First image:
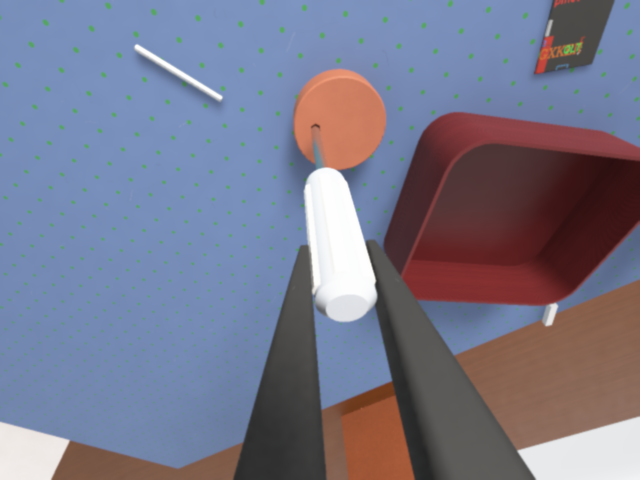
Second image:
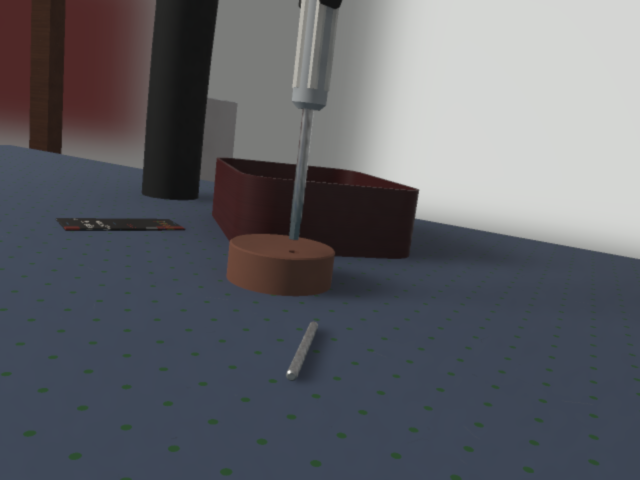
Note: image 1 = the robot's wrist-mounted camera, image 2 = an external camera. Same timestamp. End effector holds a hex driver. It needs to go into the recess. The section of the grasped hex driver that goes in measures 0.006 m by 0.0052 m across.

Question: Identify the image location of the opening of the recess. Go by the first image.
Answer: (315, 128)
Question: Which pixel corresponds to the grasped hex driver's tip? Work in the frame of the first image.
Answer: (315, 130)
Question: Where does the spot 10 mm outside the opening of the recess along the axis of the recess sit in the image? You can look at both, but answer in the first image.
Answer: (316, 134)
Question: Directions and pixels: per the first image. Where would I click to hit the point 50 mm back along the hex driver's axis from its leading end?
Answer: (321, 164)
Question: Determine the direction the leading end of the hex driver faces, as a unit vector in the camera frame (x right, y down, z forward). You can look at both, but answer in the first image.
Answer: [-0.06, -0.63, 0.78]
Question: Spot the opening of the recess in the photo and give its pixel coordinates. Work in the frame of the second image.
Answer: (294, 251)
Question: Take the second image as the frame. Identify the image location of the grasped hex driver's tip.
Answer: (293, 239)
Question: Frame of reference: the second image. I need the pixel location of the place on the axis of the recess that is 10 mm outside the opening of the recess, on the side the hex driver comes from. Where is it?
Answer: (296, 234)
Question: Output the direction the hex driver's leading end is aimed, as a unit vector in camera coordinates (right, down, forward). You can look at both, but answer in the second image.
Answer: [-0.12, 0.97, 0.19]
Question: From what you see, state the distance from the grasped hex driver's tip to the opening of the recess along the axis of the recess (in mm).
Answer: 7.3 mm
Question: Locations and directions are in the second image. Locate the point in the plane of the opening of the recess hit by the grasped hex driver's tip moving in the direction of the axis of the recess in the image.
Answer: (292, 252)
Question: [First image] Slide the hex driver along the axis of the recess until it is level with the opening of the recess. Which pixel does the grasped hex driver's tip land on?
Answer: (314, 126)
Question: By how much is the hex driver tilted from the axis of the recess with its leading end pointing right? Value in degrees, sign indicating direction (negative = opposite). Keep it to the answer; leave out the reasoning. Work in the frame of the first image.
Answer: 0
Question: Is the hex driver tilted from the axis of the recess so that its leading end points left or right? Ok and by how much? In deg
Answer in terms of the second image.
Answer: 0°
